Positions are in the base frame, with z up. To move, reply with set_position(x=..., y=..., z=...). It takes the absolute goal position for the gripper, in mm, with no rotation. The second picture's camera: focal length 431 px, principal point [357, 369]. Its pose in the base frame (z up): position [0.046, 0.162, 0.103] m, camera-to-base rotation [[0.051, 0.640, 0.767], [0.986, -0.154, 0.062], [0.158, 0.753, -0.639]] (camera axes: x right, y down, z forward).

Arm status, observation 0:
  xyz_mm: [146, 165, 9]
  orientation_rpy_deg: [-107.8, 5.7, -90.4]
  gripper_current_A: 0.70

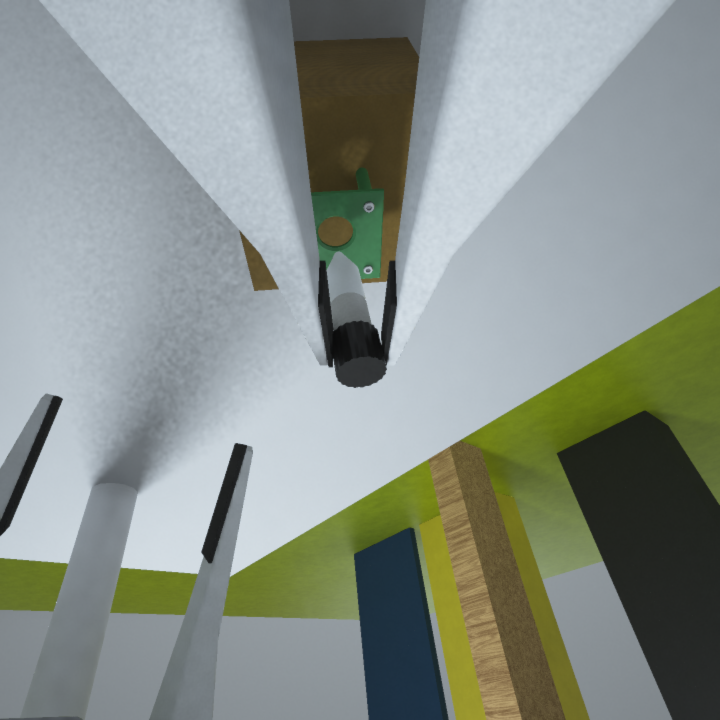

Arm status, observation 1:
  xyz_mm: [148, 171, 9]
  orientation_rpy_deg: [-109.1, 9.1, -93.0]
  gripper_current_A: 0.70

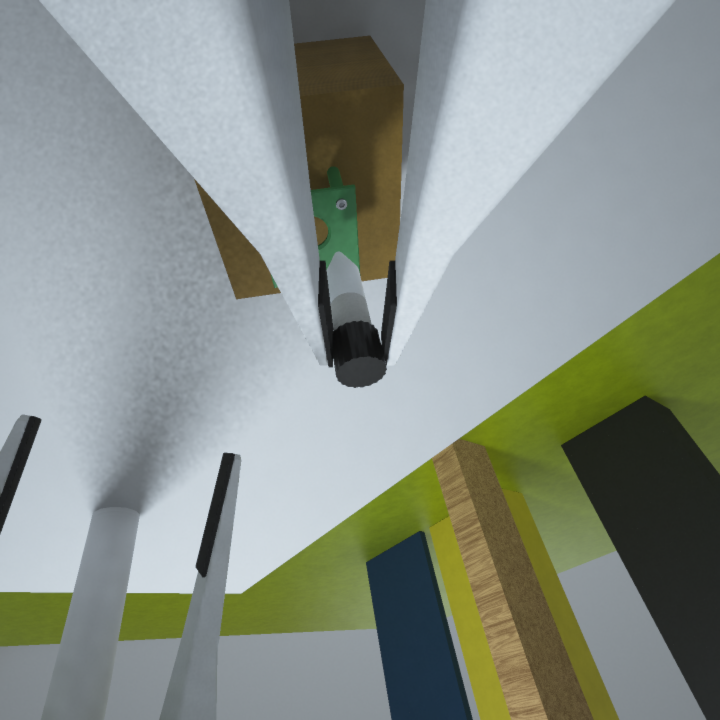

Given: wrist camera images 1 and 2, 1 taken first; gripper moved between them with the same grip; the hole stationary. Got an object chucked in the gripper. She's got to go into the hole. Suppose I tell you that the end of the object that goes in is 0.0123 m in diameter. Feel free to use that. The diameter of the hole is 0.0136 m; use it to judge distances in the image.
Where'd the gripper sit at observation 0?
[146, 165, 9]
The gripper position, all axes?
[148, 171, 9]
